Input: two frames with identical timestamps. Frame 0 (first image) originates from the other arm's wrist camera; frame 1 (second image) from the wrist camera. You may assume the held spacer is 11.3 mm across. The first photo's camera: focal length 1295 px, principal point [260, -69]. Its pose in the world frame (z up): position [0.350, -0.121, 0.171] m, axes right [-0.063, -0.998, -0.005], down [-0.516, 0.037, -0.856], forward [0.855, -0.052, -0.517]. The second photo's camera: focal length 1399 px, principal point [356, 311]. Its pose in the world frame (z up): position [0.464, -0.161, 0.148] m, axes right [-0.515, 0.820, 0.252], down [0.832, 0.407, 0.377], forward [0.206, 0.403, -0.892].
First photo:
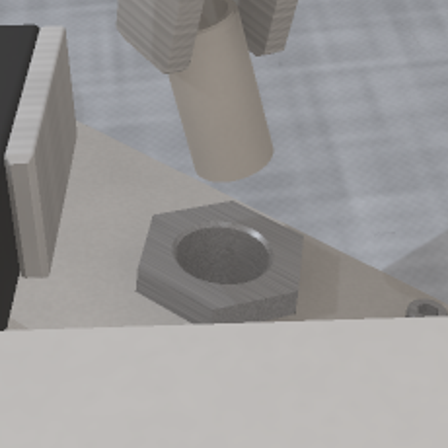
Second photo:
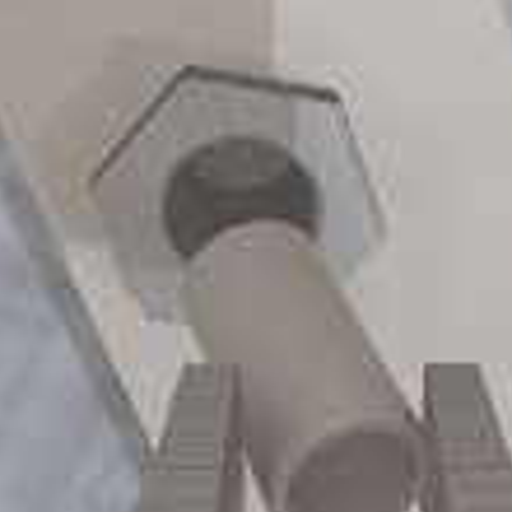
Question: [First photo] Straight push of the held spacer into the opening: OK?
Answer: Not yet. Swing the held spacer's back end 18° to the right, pivoting on its tip. Move the held spacer 1.7 mm further from the camera. Then push it straight in.
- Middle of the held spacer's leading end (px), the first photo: [234, 158]
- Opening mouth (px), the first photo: [223, 251]
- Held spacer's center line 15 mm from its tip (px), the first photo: [209, 65]
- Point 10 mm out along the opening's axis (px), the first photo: [229, 193]
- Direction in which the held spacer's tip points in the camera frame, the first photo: [0.22, 0.90, 0.38]
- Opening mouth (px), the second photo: [240, 215]
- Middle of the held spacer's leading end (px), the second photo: [253, 284]
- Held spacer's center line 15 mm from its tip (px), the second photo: [314, 406]
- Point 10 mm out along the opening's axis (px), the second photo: [240, 263]
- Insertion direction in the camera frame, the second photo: [-0.08, -0.44, 0.89]
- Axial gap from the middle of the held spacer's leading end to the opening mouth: 17.0 mm
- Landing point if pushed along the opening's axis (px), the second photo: [251, 201]
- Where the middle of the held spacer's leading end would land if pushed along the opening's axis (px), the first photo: [222, 258]

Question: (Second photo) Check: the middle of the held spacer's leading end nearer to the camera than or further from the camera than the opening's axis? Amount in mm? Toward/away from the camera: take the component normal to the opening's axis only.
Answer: Nearer, 1.4 mm

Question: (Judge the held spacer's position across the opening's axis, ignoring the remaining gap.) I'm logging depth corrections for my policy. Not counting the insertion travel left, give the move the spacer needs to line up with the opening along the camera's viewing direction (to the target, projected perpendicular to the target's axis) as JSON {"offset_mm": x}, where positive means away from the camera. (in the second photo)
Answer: {"offset_mm": 1.4}
